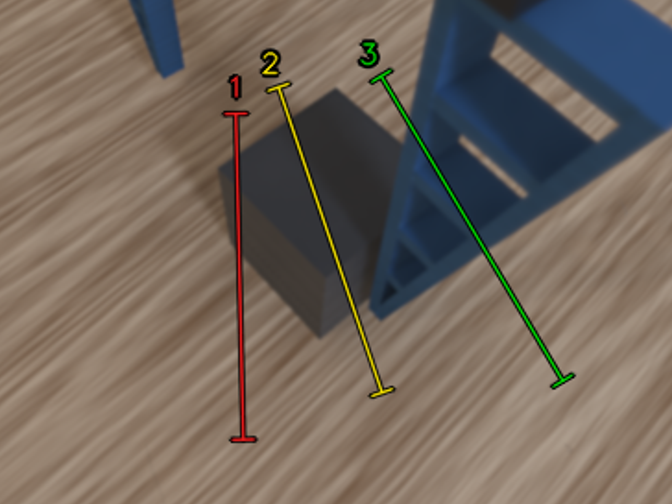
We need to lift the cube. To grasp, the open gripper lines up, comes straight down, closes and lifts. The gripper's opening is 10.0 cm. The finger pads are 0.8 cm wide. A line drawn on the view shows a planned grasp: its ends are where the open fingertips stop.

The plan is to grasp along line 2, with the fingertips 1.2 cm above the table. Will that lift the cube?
Yes.
